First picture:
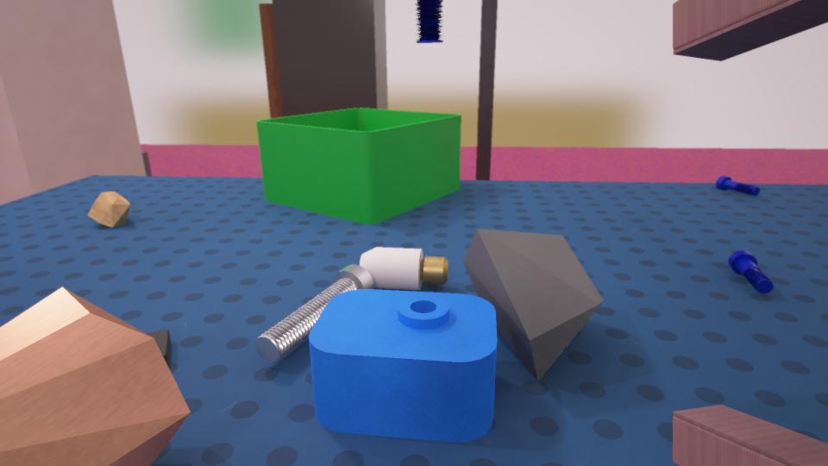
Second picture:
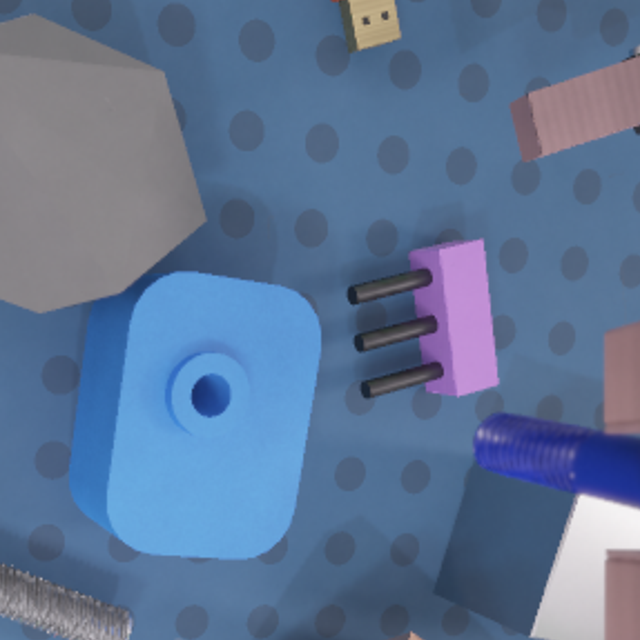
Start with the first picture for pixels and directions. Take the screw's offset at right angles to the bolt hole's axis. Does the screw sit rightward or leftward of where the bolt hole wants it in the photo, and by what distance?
Rightward, 2.0 mm

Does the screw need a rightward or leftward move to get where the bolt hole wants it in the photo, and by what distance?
Leftward, 2.0 mm

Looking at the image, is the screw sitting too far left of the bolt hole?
No

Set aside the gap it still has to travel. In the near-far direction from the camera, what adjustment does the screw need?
Move it farther from the camera.

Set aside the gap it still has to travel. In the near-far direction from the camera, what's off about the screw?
It's too near the camera.

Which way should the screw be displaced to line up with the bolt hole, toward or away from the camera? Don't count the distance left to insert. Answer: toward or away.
away
